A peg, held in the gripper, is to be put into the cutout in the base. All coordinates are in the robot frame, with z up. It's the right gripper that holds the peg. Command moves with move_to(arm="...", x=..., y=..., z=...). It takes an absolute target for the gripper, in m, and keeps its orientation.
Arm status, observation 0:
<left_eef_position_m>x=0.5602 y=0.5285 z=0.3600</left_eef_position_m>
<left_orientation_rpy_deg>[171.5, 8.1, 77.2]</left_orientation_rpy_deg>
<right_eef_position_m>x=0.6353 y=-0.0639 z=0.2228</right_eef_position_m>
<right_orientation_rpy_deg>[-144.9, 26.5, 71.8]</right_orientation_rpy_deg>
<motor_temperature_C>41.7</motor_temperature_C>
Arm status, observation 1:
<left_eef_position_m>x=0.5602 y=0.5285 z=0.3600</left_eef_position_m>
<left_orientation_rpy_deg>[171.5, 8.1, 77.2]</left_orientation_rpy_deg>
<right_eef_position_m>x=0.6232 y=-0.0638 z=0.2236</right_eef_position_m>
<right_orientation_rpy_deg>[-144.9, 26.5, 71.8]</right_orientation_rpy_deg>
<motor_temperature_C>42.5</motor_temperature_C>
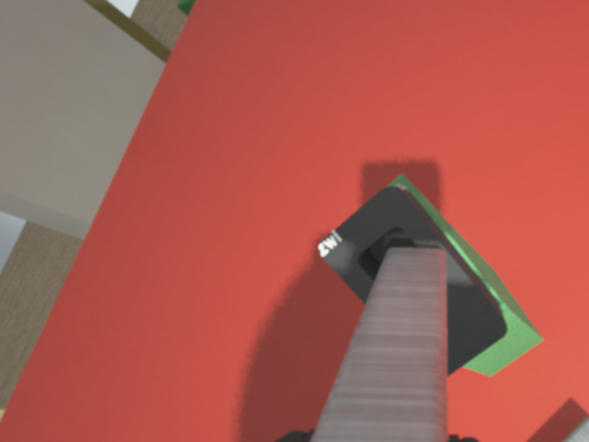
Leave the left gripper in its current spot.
move_to(arm="left", x=0.5602, y=0.5285, z=0.3600)

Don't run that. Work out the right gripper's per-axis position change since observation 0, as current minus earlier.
x=-0.0121 y=0.0001 z=0.0008
